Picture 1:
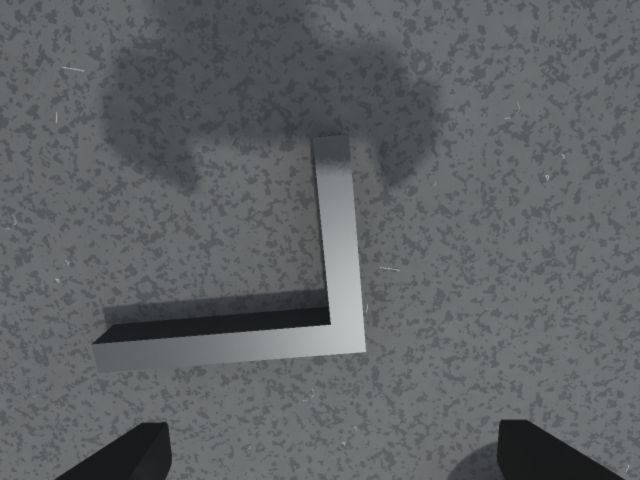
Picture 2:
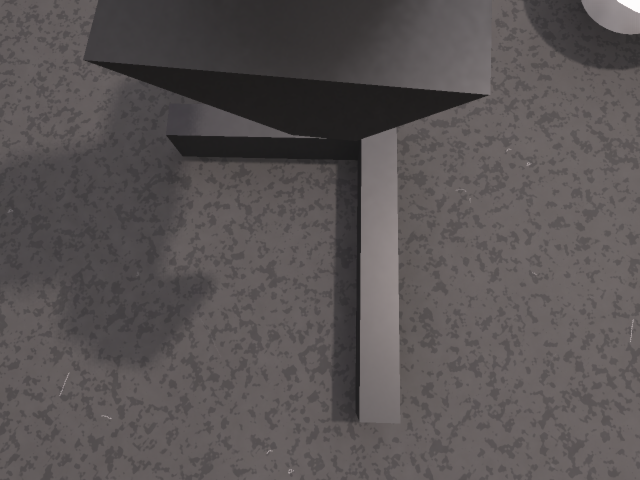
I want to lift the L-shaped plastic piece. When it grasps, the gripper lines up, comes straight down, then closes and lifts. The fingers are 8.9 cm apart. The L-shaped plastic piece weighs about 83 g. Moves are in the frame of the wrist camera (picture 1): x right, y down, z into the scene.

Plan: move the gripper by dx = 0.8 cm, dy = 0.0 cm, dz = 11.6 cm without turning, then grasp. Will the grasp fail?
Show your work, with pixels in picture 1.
Open fingertips: (258, 342) and (424, 340)
Their height above the table: 1.2 cm
Way in: a finger hits the L-shaped plastic piece at (254, 360).
Answer: Yes

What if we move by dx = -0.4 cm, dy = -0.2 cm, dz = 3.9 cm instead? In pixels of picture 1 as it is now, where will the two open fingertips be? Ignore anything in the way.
(196, 385) and (442, 383)

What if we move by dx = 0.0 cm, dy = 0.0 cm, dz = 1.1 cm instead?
(182, 424) and (482, 422)

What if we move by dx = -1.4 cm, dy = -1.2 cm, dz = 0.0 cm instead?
(117, 398) and (444, 395)

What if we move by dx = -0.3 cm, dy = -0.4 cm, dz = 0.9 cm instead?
(169, 414) and (474, 412)

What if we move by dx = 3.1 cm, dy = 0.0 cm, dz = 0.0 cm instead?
(282, 441) and (611, 439)

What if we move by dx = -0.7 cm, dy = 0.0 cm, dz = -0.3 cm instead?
(140, 444) and (475, 442)

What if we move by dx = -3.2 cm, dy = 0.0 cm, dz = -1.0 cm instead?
(29, 460) and (386, 458)
